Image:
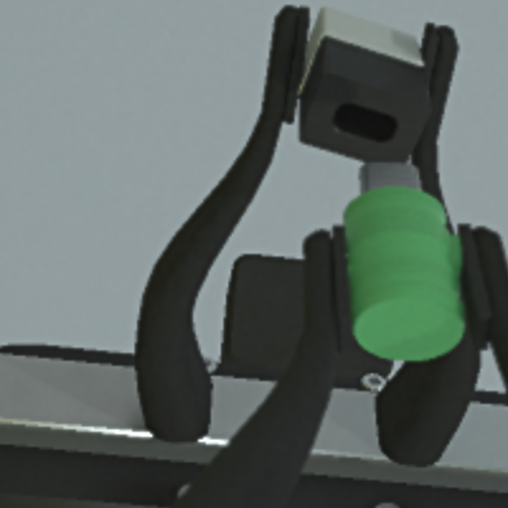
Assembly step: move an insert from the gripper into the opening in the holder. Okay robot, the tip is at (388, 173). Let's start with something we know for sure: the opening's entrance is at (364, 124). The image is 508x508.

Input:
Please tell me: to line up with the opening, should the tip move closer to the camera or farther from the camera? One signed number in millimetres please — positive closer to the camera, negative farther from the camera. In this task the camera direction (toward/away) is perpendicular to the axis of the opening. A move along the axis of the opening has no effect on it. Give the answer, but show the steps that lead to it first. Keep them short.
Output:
Tip at (388, 173), opening at (364, 124)
Gap along the axis ≈ 11.2 mm
Pushed straight in, it lands at (382, 131)
Its miss has a component of 9.4 px farther from the camera
Scale that way ≈ 6.16 px/mm
Offset = 9.4 / 6.16 = 1.5 mm
So: 1.5

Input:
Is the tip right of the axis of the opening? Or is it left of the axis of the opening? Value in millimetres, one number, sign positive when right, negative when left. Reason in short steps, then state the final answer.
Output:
Tip at (388, 173), opening at (364, 124)
Gap along the axis ≈ 11.2 mm
Pushed straight in, it lands at (382, 131)
Its miss has a component of 16.6 px right
Scale that way ≈ 7.12 px/mm
Offset = 16.6 / 7.12 = 2.3 mm
So: 2.3

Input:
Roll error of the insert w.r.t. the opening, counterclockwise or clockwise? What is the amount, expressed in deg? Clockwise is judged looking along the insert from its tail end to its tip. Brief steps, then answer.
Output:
Across its tip, its midline runs from (358, 172) to (417, 174)
Matched to the opening, that would run from (360, 165) to (415, 181)
So it's rolled about 17° counterclockwise
So: 17° counterclockwise

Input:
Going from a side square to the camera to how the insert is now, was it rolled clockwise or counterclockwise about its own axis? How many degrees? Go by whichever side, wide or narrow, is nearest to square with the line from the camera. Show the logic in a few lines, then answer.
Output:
Across its tip, its midline runs from (358, 172) to (417, 174)
Square to the camera, that would run from (358, 177) to (417, 169)
So it's rolled about 11° clockwise
So: 11° clockwise

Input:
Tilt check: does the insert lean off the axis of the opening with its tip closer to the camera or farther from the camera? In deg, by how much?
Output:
0°

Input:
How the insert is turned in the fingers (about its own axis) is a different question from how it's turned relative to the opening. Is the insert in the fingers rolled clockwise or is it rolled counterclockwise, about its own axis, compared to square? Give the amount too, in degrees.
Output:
4° clockwise
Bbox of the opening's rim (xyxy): [333, 104, 396, 143]
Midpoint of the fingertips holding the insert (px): (400, 240)
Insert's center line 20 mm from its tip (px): (399, 263)
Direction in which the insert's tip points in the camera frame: [0.00, -0.53, 0.85]
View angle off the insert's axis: 32°
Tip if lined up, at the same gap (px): (369, 165)
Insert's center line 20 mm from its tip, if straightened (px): (399, 263)
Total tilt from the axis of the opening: 0°
